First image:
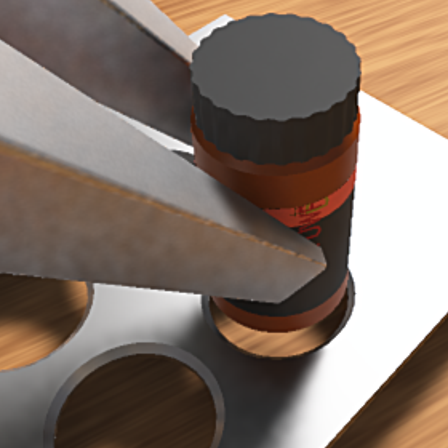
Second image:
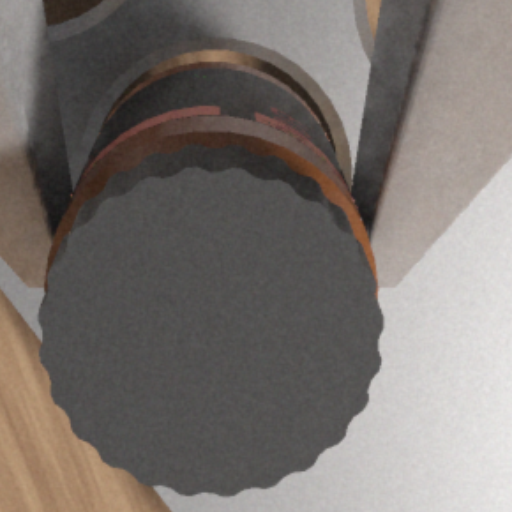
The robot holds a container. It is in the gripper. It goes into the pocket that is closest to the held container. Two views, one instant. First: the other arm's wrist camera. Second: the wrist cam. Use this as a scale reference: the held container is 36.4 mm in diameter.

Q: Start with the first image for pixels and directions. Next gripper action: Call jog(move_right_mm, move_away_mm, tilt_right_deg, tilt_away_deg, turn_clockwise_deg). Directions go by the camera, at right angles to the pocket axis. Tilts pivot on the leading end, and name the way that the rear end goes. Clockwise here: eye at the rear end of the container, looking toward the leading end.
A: jog(0.2, 0.4, 0, 0, 0)
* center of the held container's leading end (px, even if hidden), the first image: (278, 276)
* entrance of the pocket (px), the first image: (278, 290)
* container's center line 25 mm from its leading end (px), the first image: (277, 213)
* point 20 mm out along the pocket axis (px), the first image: (278, 243)
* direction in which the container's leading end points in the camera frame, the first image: [-0.03, 0.73, 0.68]
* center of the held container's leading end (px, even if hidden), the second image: (212, 187)
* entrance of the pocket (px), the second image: (215, 179)
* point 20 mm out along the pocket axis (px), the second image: (215, 210)
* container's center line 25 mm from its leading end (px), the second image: (212, 228)
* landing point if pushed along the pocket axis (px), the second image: (212, 177)
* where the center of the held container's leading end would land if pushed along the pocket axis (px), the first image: (278, 292)
